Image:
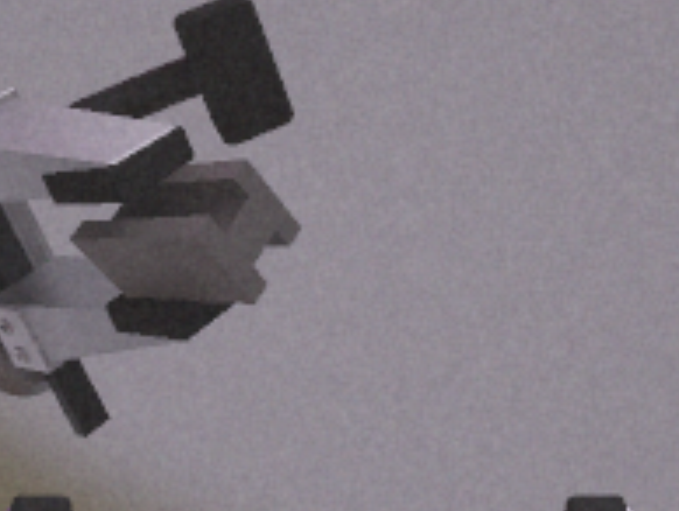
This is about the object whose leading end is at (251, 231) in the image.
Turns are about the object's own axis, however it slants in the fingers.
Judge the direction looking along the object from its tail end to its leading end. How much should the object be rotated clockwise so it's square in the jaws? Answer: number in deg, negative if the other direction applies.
-20.0

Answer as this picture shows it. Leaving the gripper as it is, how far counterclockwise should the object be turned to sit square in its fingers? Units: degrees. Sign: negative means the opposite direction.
-20.0

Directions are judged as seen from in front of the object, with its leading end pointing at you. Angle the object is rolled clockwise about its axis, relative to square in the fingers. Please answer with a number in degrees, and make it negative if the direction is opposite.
-20.0
